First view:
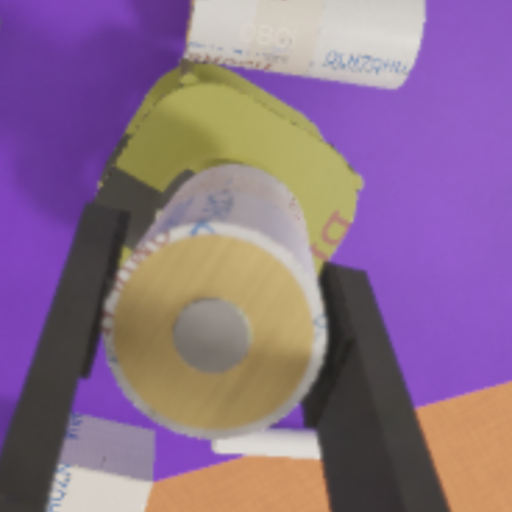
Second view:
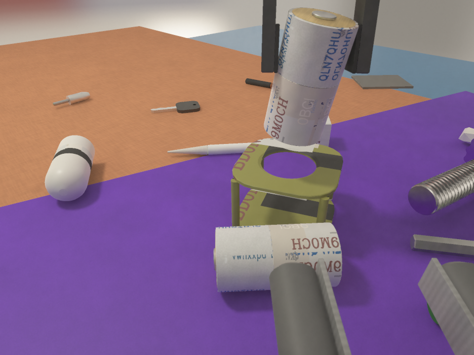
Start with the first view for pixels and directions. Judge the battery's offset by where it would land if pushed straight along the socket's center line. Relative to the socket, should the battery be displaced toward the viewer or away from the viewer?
Away from the viewer
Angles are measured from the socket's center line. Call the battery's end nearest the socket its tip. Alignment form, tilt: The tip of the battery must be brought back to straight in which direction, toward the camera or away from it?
The tip must be brought back 9° toward the camera.
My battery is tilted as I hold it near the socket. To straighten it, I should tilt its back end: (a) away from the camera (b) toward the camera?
a
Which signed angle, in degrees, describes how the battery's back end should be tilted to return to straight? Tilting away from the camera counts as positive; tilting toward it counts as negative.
+9°
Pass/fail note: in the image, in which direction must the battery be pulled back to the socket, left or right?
Left
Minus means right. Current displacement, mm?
-3 mm
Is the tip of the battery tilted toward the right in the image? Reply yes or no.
yes
